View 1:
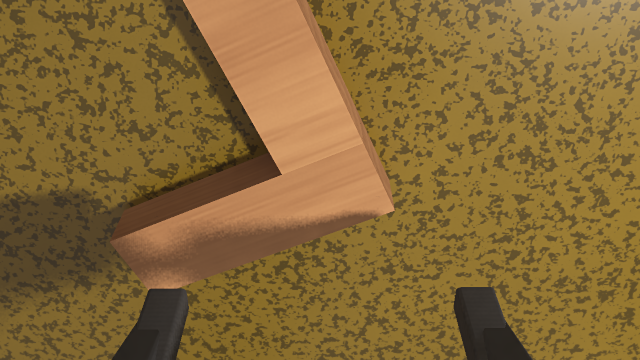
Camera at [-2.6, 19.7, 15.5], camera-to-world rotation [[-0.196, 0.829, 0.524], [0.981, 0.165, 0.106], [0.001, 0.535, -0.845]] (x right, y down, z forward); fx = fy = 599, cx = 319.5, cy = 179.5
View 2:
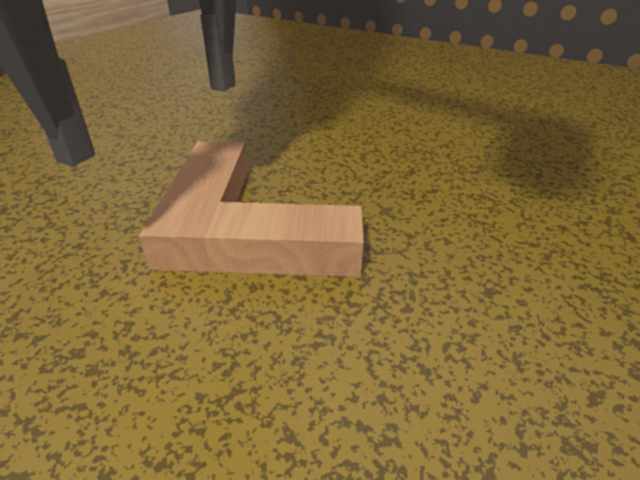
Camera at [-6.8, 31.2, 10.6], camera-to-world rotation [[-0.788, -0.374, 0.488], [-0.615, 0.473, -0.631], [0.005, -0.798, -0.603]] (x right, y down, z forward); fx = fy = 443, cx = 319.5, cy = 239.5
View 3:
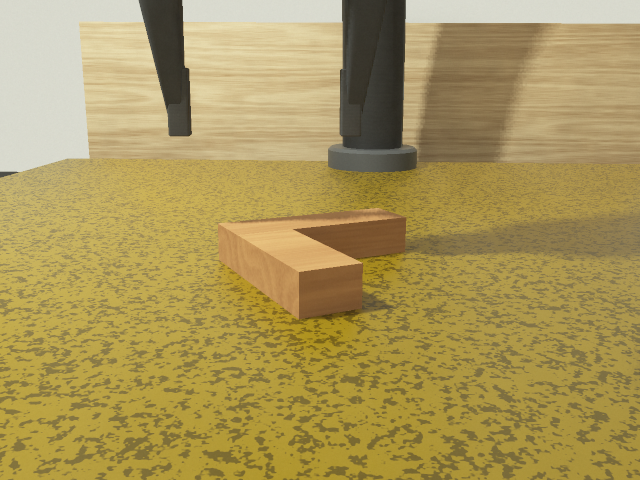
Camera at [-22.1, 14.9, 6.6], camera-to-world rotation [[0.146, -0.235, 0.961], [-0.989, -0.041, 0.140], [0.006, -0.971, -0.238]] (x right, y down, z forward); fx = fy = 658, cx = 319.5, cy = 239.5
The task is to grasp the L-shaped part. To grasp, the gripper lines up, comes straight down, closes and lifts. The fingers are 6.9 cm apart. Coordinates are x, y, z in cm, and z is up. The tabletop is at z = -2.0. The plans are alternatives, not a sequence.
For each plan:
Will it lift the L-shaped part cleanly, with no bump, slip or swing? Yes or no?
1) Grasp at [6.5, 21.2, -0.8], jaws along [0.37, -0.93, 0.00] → Yes
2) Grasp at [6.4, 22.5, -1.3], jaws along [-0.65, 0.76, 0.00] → No
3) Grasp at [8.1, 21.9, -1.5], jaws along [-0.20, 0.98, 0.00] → No
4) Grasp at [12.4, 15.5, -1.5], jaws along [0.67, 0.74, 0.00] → No
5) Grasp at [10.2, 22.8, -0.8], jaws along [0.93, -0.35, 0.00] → No
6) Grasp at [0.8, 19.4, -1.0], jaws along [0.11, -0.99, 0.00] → No
